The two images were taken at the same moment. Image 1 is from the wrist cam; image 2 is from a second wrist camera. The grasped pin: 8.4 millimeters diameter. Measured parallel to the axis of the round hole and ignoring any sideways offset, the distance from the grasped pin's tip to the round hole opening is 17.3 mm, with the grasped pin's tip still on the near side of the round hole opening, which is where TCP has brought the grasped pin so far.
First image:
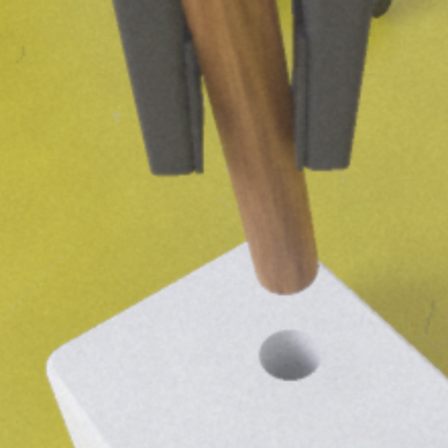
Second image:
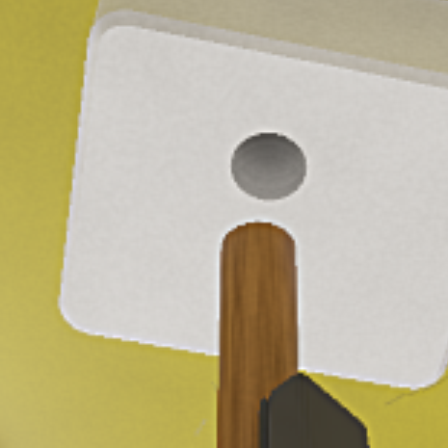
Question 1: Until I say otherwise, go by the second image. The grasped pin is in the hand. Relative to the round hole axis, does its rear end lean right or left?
right
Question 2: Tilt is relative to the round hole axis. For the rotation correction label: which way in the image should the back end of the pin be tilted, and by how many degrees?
Left, 2.6°
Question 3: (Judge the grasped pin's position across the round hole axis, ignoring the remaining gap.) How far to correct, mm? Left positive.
-0.7 mm
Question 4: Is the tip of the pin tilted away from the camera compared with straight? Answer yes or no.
no
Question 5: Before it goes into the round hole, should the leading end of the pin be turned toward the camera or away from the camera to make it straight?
away
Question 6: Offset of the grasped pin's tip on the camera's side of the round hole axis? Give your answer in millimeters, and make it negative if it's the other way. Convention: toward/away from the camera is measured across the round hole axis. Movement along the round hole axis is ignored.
0.5
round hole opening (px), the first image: (290, 354)
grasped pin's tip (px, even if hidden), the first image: (288, 271)
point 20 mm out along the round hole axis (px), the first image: (288, 262)
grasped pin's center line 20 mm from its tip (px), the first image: (268, 178)
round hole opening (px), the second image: (268, 167)
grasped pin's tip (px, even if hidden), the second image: (258, 243)
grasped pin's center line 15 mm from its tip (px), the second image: (258, 343)
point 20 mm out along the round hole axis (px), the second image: (263, 260)
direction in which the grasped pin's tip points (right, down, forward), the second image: [-0.02, -0.80, 0.60]
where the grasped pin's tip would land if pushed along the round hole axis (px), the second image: (263, 163)
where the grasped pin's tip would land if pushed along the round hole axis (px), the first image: (289, 350)
